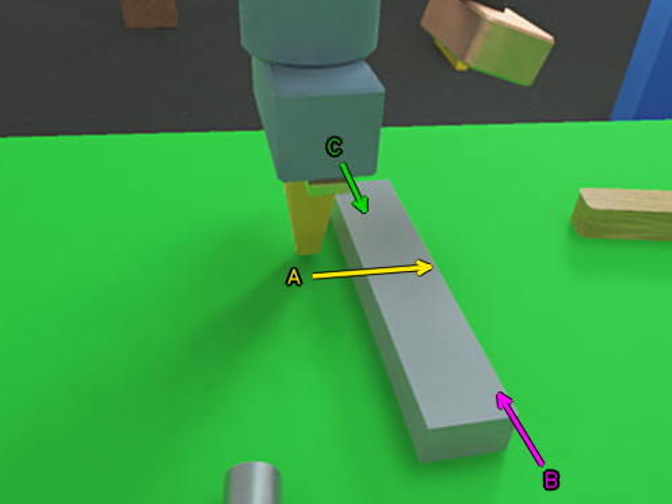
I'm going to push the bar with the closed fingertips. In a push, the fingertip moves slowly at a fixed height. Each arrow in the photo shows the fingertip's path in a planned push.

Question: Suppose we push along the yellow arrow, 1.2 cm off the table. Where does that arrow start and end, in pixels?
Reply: From (314, 276) to (429, 267)

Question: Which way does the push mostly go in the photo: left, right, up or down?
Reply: right

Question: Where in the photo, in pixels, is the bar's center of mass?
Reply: (401, 291)

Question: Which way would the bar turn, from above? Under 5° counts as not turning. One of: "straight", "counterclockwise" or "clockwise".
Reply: clockwise
